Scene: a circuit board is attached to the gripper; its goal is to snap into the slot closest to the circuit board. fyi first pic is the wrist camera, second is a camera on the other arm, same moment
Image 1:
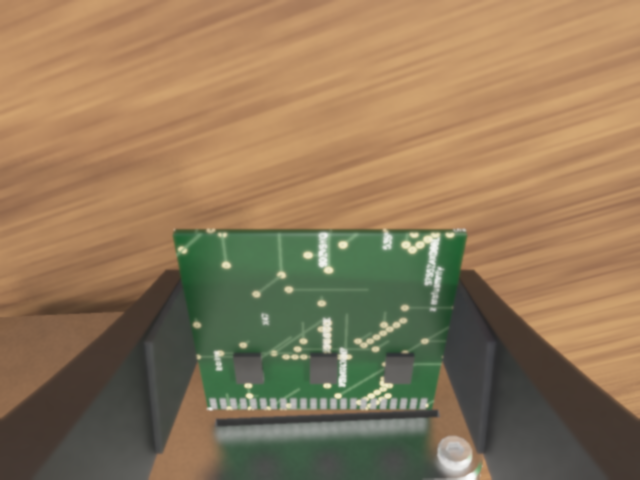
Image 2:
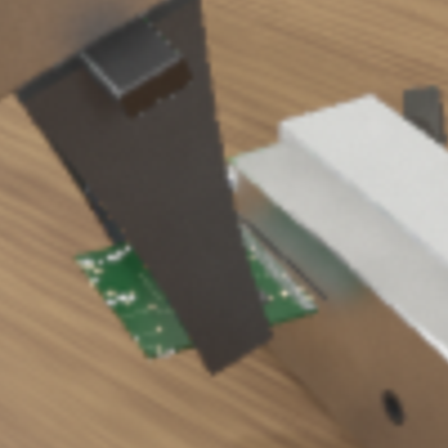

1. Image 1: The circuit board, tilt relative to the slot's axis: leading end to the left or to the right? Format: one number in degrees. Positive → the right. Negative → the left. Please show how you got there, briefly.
Leading end at (320, 406)
30 mm back along its center line: (320, 304)
If it were straight, that would be at (313, 298)
The difference has a component of 6.6 px to the right
At about 5.79 px/mm, that's 6.6 / 5.79 = 1.1 mm
Its back end leans asin(1.1 / 30) = 2° that way, so its leading end points to the left
Final answer: -2

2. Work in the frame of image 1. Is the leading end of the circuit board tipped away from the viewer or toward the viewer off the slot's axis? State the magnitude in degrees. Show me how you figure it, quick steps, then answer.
If it were straight, the circuit board would be seen about 38° from end-on
It's seen about 34° from end-on
Its back end leans 38 - 34 = 4° toward the viewer, so its leading end points away from the viewer
Final answer: 4° away

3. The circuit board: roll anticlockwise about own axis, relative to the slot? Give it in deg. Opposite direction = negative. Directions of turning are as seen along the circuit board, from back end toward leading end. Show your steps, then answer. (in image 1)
Across its leading end, its midline runs from (210, 406) to (429, 406)
Matched to the slot, that would run from (209, 408) to (429, 404)
So it's rolled about 1° clockwise
Final answer: -1

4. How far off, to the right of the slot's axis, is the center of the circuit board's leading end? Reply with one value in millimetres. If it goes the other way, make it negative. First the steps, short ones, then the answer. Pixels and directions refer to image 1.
Leading end at (320, 406), slot at (327, 417)
Gap along the axis ≈ 2.1 mm
Pushed straight in, it lands at (320, 413)
Its miss has a component of 6.3 px to the left
Scale that way ≈ 4.88 px/mm
Offset = 6.3 / 4.88 = 1.3 mm
Final answer: -1.3

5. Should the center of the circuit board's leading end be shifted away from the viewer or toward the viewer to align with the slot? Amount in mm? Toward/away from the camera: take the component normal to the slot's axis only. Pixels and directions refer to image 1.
1.2 mm toward

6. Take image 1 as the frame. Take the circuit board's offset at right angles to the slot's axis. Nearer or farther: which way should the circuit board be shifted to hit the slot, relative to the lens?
Nearer
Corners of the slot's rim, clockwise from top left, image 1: (215, 418), (438, 409), (439, 417), (214, 426)
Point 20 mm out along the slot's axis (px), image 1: (323, 350)
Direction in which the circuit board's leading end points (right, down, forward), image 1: [0.00, 0.76, 0.65]
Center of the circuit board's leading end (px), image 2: (274, 262)
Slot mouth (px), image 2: (279, 253)
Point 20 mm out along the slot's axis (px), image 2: (211, 276)
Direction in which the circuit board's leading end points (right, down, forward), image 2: [0.88, -0.28, 0.39]
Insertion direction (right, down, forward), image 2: [0.86, -0.35, 0.38]
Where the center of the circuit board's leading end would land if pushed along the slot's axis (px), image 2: (281, 260)

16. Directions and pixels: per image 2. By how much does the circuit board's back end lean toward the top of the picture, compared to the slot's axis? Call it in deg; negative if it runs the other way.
+4
